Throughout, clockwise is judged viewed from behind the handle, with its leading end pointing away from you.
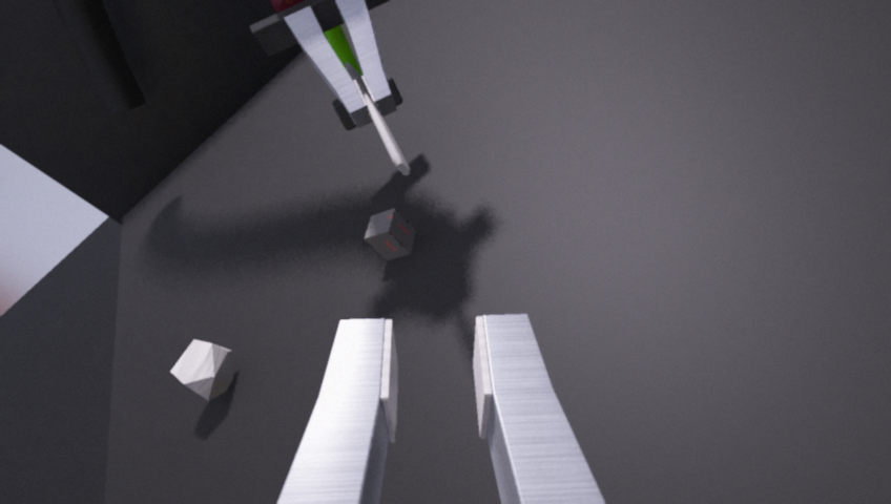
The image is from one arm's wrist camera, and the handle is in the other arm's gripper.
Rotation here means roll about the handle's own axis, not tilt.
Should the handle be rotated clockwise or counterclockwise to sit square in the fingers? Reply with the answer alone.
Counterclockwise

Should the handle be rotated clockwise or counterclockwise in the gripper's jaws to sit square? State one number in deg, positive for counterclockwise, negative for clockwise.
13
